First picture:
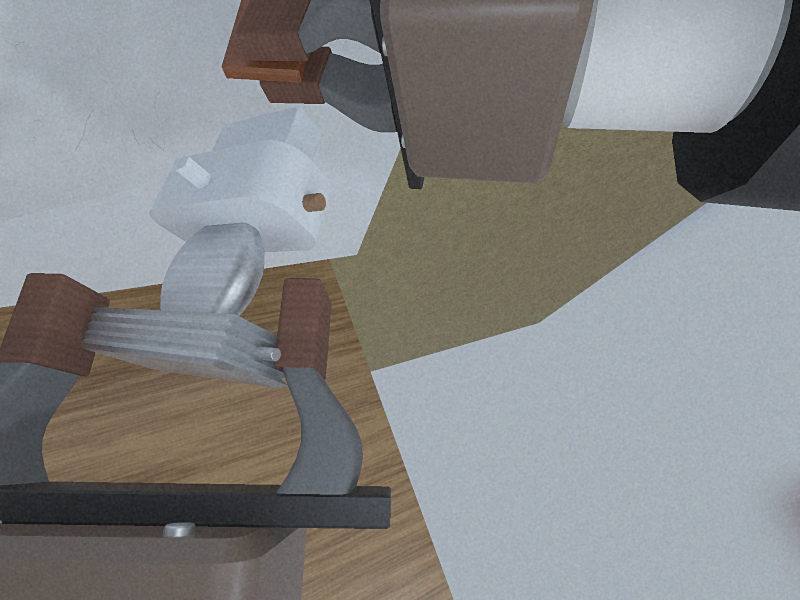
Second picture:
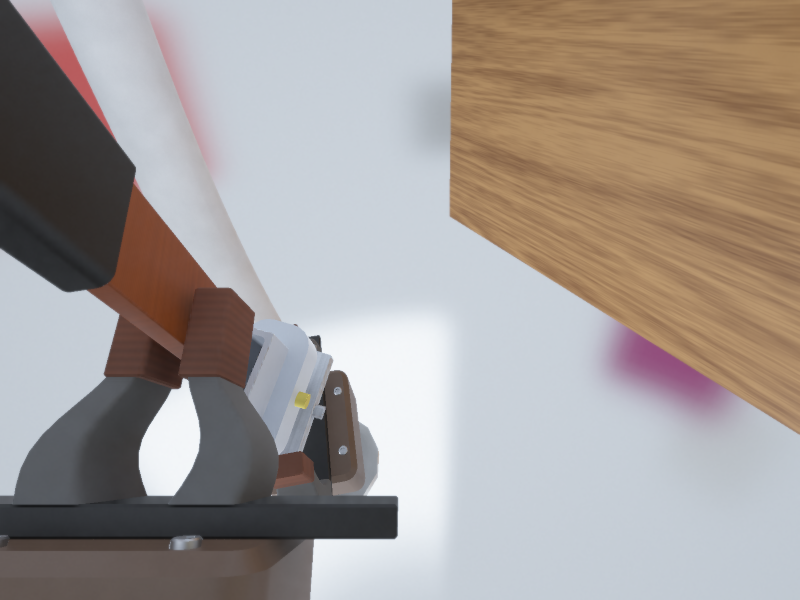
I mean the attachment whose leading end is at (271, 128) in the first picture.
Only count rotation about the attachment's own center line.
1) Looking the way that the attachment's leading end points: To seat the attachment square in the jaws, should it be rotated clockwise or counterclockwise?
Clockwise

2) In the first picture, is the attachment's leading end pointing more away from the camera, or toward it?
Away

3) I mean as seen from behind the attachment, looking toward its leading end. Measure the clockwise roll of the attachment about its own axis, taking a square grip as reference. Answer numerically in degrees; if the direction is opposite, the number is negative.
-25

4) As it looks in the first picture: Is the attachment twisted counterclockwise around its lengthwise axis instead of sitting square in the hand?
Yes

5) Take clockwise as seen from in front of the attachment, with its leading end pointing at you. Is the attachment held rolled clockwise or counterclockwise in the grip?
Clockwise
